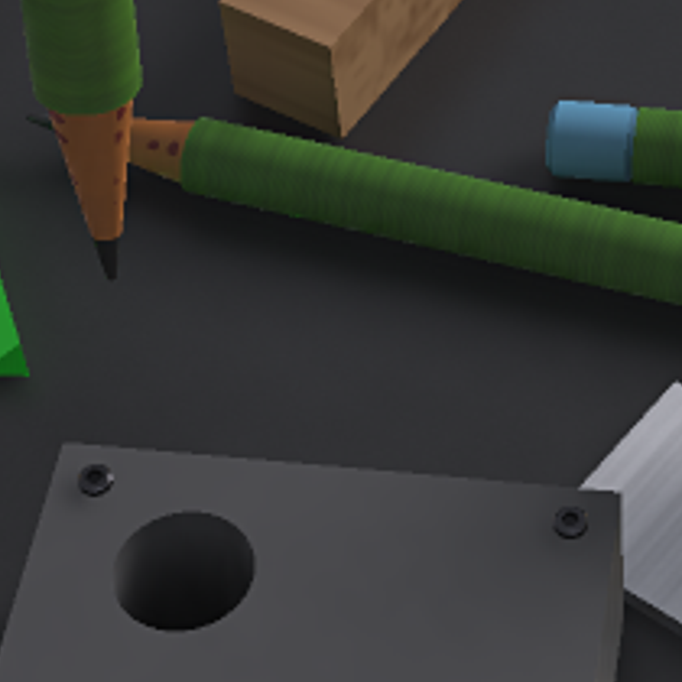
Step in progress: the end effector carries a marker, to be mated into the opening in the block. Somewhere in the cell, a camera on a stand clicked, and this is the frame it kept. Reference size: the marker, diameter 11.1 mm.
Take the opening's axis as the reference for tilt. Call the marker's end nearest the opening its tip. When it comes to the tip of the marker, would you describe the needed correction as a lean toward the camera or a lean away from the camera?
Away
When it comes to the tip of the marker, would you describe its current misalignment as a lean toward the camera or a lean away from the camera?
Toward
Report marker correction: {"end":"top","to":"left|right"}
{"end":"top","to":"left"}
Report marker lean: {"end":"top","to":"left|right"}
{"end":"top","to":"right"}
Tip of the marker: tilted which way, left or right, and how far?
5° to the left
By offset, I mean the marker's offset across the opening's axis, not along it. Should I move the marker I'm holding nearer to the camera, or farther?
I should move it nearer.
